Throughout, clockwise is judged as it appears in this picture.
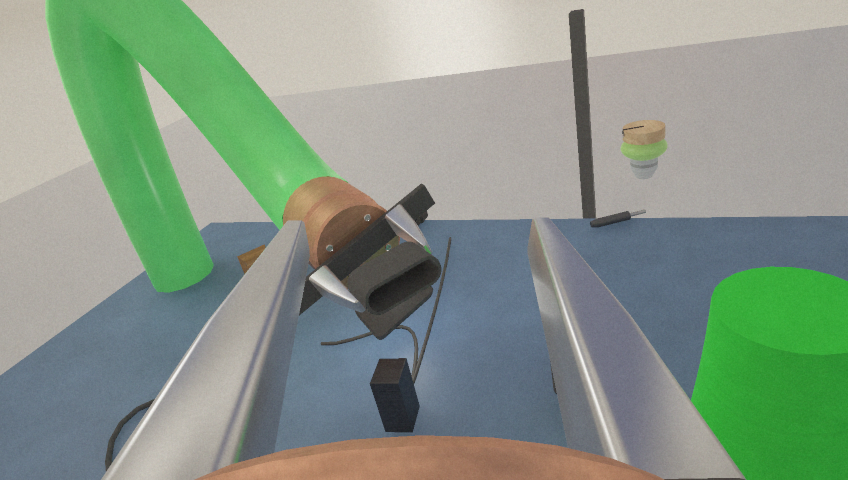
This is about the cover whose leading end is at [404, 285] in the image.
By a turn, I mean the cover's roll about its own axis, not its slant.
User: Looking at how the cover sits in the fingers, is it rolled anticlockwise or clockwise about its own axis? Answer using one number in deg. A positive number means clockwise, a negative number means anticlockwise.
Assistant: 12
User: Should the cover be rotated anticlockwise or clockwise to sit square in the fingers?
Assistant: anticlockwise
